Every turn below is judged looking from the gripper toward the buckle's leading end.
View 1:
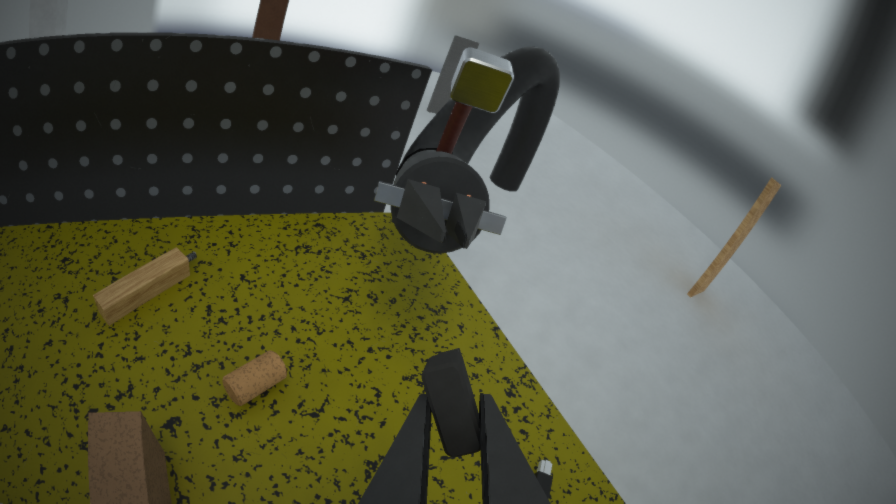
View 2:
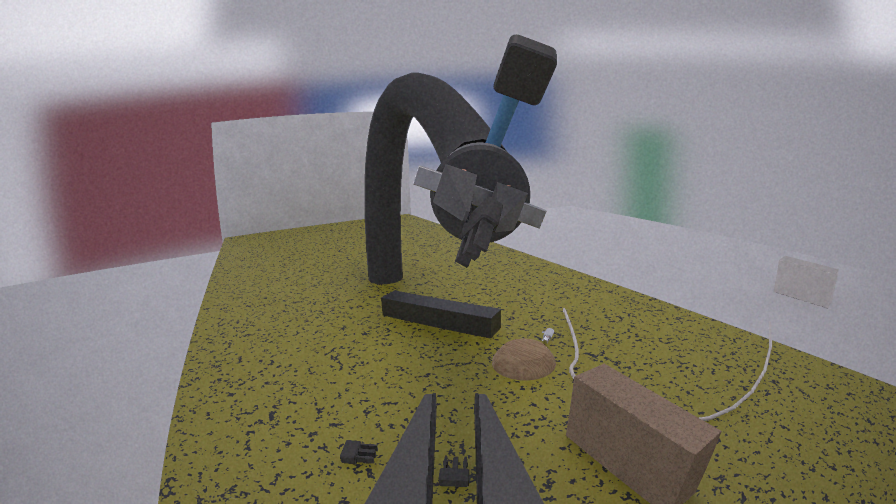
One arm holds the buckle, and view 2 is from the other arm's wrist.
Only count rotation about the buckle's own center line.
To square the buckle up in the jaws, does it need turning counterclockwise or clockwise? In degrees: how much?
Clockwise, 15.6 deg
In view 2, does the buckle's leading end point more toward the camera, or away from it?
Toward
